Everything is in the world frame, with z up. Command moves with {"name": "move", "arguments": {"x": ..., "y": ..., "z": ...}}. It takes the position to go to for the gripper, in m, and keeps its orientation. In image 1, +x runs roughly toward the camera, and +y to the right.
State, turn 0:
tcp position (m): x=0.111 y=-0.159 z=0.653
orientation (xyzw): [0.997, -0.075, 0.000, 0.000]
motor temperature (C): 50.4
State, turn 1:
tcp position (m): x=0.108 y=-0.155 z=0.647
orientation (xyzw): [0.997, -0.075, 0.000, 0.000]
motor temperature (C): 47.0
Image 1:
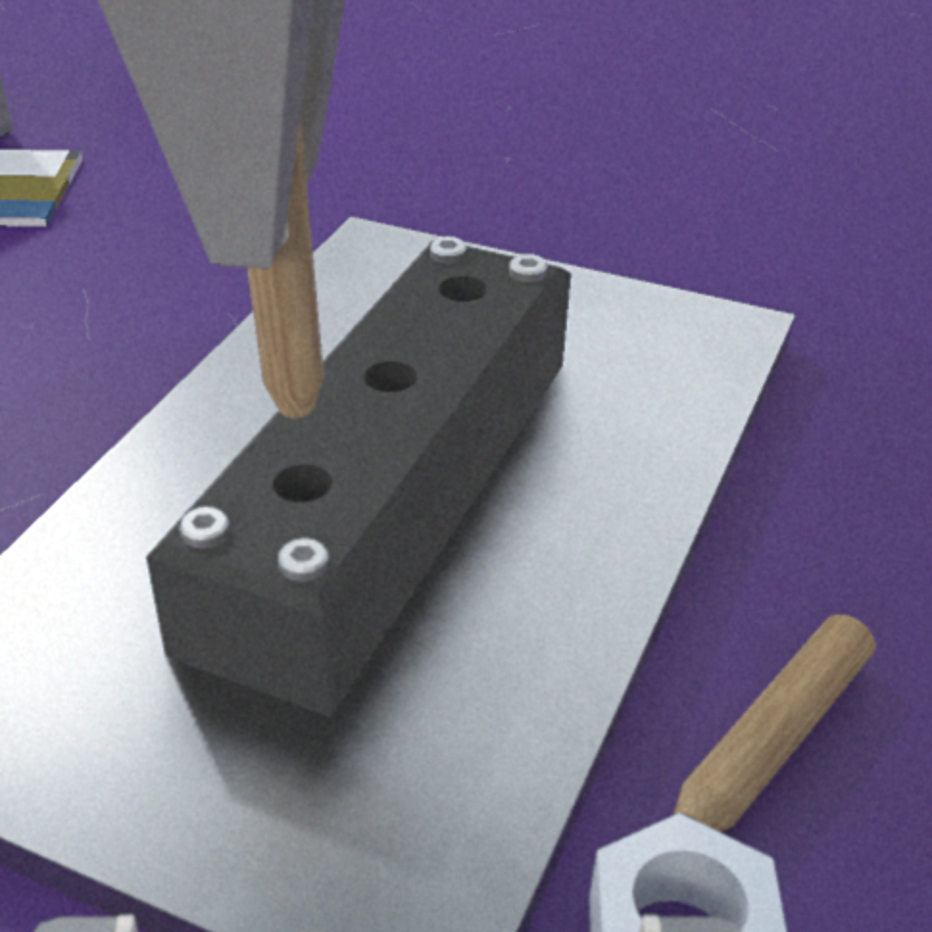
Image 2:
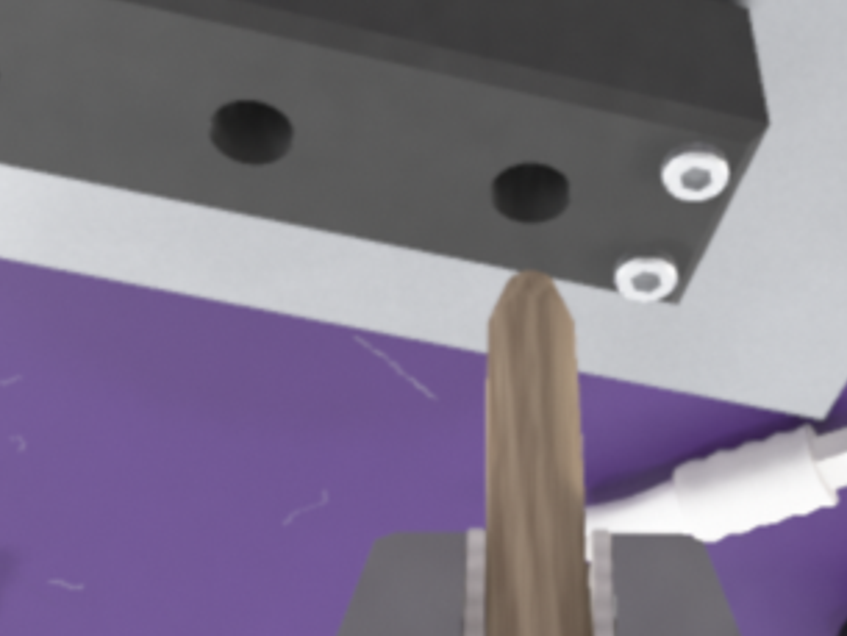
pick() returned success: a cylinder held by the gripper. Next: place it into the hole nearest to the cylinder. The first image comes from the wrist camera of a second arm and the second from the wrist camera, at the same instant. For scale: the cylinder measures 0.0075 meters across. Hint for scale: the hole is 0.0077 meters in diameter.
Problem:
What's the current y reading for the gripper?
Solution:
-0.155 m
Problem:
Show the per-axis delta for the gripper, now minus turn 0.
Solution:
x=-0.003 y=0.004 z=-0.006
